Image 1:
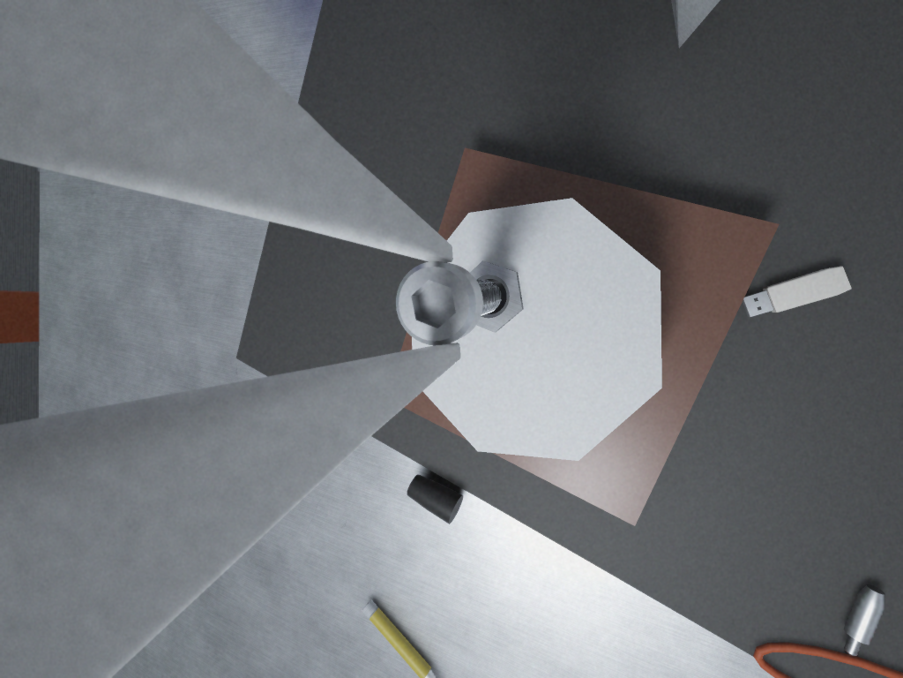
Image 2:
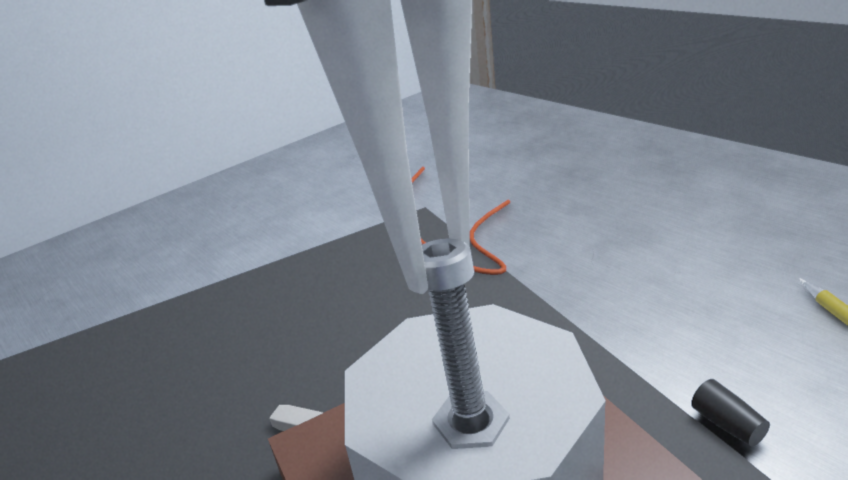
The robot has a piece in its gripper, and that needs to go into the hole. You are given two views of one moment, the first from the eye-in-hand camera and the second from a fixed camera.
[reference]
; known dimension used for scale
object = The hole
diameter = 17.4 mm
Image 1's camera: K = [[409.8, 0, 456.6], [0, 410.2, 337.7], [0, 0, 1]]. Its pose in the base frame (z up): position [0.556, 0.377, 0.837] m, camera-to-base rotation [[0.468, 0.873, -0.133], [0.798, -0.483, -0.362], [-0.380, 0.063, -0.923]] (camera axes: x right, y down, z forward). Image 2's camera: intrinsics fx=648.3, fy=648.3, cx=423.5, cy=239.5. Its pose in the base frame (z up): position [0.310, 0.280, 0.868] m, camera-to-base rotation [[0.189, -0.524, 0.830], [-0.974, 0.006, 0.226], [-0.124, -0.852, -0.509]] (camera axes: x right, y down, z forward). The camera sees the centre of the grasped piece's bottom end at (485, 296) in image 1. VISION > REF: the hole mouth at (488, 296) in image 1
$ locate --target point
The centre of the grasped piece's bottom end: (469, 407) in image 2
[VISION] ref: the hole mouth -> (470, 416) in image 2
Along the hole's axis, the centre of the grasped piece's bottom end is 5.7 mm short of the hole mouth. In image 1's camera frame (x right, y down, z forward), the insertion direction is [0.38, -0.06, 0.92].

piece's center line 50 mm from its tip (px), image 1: (458, 300)
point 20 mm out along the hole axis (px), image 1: (474, 295)
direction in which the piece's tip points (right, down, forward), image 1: [0.26, -0.12, 0.96]
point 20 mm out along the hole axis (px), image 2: (466, 384)
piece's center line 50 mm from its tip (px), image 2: (451, 312)
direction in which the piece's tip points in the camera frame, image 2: [0.18, 0.90, 0.39]
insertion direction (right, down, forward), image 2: [0.12, 0.85, 0.51]
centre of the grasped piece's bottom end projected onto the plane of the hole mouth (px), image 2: (470, 415)
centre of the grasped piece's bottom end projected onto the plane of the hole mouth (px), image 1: (489, 297)
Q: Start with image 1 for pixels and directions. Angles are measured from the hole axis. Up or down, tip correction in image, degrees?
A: Down 3°
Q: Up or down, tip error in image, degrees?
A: Up 3°
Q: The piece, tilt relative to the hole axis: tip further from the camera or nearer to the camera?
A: further
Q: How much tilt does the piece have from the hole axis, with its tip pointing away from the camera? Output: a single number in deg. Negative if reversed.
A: 8
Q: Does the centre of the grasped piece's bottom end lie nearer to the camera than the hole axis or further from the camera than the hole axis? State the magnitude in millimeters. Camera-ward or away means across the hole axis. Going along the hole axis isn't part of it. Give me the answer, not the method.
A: nearer, 0.4 mm
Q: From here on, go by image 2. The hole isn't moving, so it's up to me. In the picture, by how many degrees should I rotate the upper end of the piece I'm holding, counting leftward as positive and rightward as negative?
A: -3°
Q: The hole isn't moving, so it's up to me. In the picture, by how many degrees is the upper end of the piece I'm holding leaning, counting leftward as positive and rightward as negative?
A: 3°
